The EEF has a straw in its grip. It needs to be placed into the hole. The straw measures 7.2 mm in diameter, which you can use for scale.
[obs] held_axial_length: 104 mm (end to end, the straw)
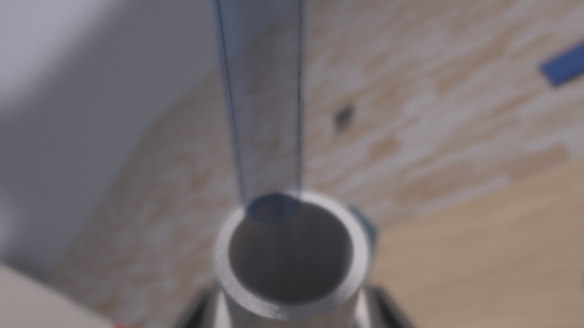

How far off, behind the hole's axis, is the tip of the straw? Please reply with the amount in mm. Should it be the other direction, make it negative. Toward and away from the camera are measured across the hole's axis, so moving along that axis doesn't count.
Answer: 5.3
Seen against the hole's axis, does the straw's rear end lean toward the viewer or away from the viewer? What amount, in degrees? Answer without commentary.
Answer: 0°
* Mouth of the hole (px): [291, 246]
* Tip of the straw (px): [271, 198]
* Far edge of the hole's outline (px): [288, 199]
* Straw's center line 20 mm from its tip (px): [261, 30]
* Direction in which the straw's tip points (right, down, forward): [0.00, 0.72, 0.70]
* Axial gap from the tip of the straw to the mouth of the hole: 2.0 mm
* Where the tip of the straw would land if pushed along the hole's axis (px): [272, 210]
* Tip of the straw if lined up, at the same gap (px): [290, 235]
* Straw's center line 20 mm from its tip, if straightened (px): [260, 30]
